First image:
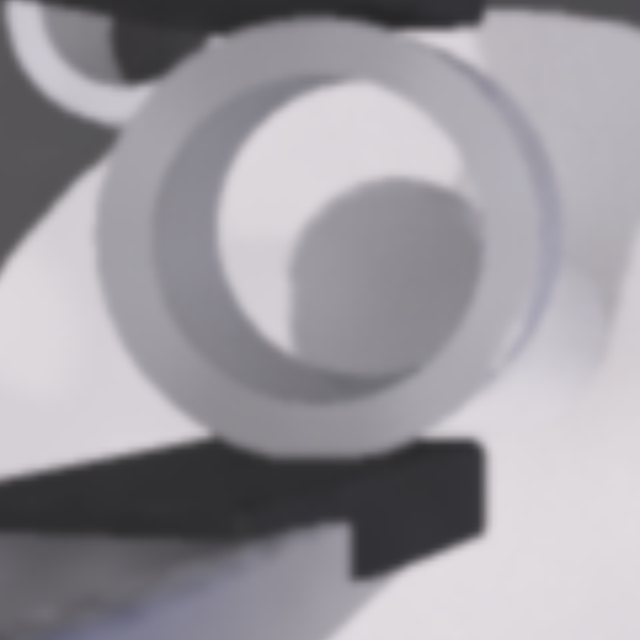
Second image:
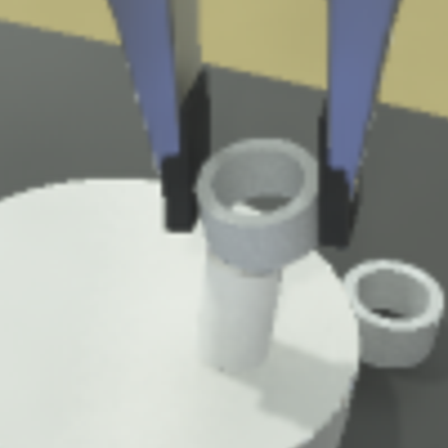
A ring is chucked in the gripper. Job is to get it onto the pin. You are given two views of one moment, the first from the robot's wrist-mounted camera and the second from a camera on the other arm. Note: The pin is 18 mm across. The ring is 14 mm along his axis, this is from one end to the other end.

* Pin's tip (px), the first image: x=385, y=293
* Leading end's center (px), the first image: x=367, y=229
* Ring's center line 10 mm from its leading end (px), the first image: x=333, y=237
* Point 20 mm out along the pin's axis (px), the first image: x=270, y=256
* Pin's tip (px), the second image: x=246, y=248
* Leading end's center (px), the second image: x=265, y=226
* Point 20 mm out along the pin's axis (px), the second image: x=257, y=177
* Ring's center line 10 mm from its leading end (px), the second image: x=260, y=194
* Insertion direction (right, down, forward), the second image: [-0.02, 0.78, 0.62]
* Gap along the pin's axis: 8.3 mm
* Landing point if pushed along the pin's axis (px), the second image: x=260, y=255
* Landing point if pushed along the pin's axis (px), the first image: x=408, y=246
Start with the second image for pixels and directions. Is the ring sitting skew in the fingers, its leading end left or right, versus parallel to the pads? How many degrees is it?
Right, 3°
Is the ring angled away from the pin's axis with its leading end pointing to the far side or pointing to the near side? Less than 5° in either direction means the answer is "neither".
Far side
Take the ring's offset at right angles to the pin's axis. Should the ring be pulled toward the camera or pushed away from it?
pushed
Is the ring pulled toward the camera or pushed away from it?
pulled
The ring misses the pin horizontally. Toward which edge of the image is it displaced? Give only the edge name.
right
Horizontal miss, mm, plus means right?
3.3 mm
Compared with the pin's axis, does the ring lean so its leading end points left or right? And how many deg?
Right, 12°
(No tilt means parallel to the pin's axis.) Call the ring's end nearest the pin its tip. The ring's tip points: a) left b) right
b
